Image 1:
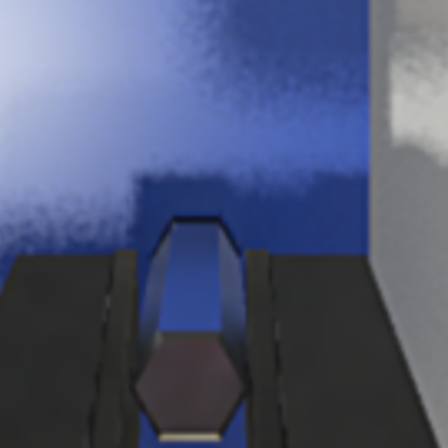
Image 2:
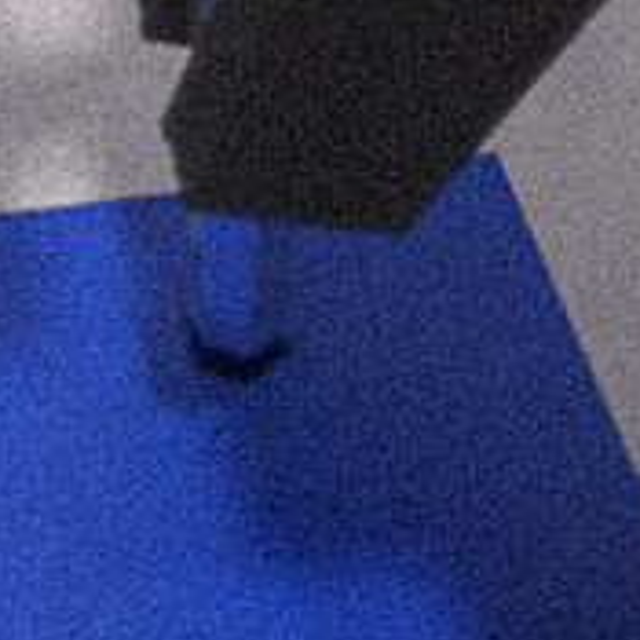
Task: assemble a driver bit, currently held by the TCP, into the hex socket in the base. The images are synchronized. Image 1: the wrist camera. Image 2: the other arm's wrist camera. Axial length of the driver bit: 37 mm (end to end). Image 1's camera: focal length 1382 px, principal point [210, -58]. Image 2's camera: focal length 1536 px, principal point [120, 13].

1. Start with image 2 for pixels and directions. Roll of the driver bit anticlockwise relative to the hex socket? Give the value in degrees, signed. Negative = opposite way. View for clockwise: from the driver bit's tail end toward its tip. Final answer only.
0
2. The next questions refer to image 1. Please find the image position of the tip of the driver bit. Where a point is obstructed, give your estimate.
[196, 261]
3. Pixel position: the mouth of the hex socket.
[196, 255]
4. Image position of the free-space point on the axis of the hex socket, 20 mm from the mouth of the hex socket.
[193, 310]
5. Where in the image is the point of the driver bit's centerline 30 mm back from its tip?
[191, 356]
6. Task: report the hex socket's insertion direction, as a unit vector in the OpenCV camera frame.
[0.00, 0.02, 1.00]
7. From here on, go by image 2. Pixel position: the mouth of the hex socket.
[236, 338]
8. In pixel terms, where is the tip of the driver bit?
[237, 319]
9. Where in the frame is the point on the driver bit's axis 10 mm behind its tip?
[241, 235]
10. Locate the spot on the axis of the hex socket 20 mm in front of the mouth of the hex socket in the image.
[244, 164]
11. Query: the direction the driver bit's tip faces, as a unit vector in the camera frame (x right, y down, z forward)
[0.02, 0.74, 0.67]
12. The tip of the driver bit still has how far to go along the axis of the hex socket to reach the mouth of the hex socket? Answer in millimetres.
2.4 mm
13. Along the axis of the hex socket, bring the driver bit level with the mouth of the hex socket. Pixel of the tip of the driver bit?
[236, 338]
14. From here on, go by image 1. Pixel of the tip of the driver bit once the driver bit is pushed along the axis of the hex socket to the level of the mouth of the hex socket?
[196, 255]
